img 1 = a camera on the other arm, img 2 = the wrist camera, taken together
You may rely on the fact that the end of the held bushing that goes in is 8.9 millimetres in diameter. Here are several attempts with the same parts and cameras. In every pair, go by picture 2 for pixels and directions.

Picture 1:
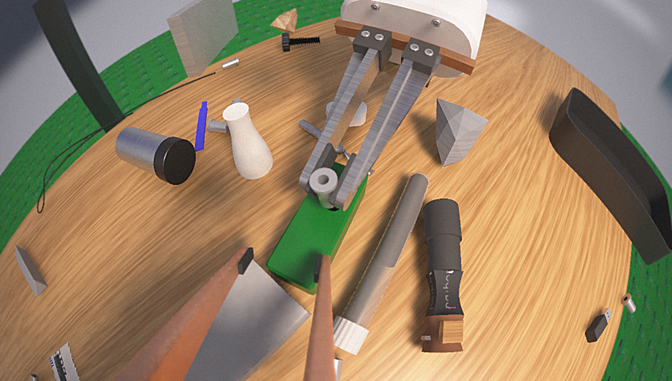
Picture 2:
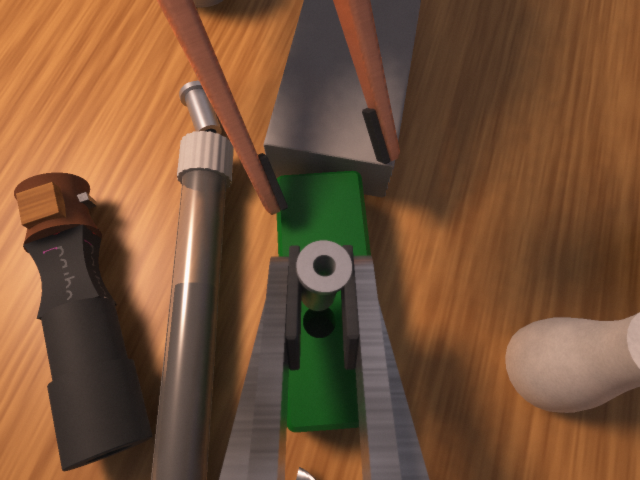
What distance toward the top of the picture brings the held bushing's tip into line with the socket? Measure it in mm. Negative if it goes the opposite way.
-4.9
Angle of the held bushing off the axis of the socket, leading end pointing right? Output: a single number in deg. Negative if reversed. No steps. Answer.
-4.8
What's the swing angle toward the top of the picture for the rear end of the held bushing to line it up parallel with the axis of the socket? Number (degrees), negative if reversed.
-5.6
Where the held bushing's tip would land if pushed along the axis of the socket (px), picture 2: (317,303)
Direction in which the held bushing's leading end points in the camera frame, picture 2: [-0.08, 0.43, 0.90]
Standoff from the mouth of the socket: 11.9 mm

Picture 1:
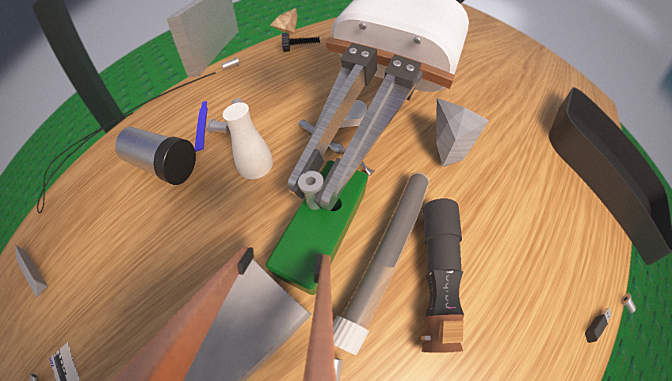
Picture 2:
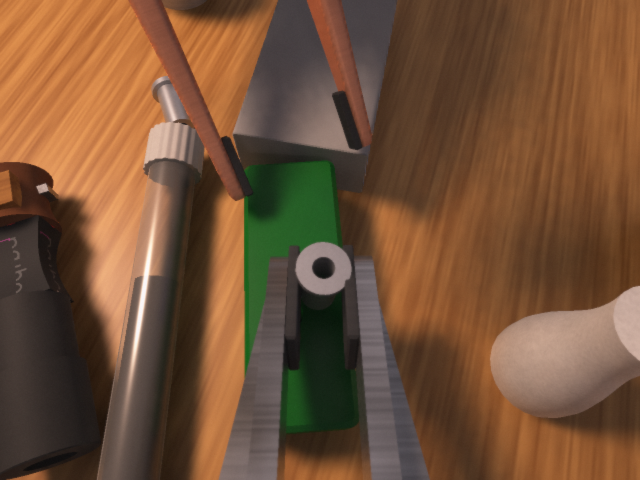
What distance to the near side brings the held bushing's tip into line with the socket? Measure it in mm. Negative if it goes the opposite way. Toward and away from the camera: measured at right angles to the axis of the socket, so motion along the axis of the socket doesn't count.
3.7
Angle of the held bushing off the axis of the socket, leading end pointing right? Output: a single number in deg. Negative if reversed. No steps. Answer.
-4.1
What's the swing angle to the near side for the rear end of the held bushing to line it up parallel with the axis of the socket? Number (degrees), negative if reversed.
-1.5
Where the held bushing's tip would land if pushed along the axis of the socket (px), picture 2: (317,295)
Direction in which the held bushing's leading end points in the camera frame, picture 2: [-0.07, 0.39, 0.92]
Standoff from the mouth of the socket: 2.1 mm

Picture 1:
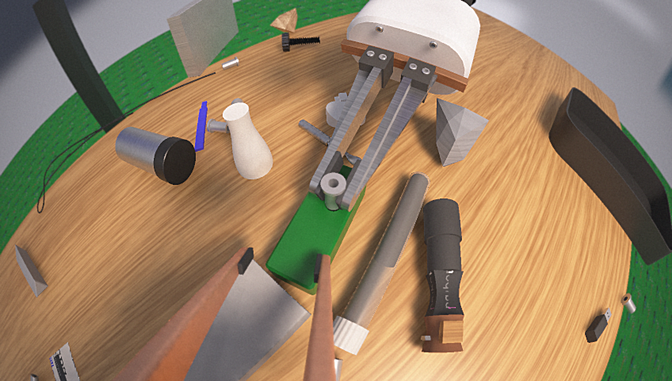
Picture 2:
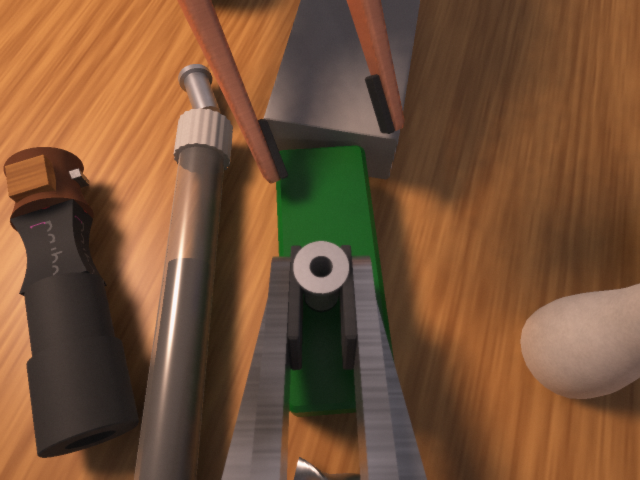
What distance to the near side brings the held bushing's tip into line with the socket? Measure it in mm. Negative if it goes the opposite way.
0.0
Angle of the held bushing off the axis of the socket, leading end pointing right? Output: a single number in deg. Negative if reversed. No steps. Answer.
0.1
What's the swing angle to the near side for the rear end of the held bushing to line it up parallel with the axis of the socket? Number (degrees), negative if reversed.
0.3
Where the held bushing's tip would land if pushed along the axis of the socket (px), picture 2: (321,294)
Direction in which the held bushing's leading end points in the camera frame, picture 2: [0.01, 0.41, 0.91]
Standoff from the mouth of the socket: 1.3 mm
